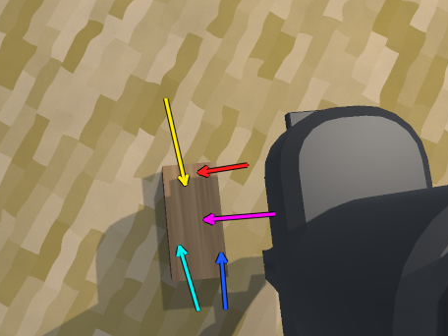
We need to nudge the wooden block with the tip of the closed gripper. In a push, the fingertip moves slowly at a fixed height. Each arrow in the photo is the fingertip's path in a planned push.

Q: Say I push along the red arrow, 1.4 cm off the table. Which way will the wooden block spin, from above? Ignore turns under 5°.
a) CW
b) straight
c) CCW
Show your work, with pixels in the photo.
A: The push goes from (246, 165) to (199, 172).
In the photo, it goes mostly left.
The center of mass is at (192, 220).
The push's line passes above the center of mass.
Pushing left, above the center of mass, turns it counterclockwise.
Answer: c
